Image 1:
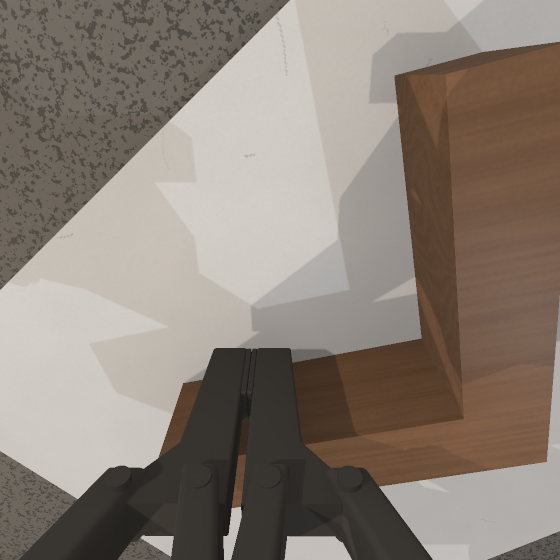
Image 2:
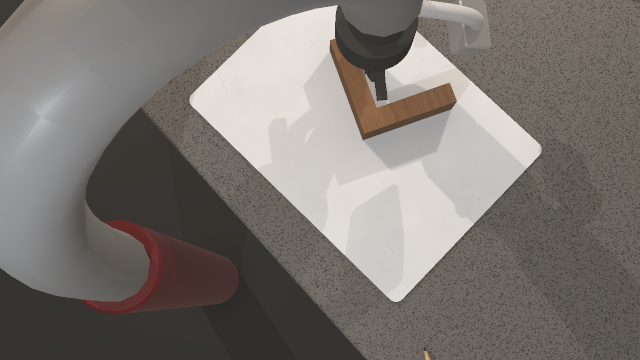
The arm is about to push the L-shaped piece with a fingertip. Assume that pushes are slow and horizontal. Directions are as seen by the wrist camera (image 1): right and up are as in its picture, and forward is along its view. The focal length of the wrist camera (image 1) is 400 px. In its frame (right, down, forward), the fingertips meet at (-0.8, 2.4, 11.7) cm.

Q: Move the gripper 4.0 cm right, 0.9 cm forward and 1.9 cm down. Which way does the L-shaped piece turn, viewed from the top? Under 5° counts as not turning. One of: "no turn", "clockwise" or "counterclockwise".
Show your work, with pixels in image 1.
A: The push goes from (252, 361) to (383, 415).
In image 1, it goes mostly right.
The center of mass is at (389, 351). Projected to the push's height, it's at (385, 338).
The push's line passes below the center of mass.
Pushing right, below the center of mass, turns it counterclockwise.
Answer: counterclockwise
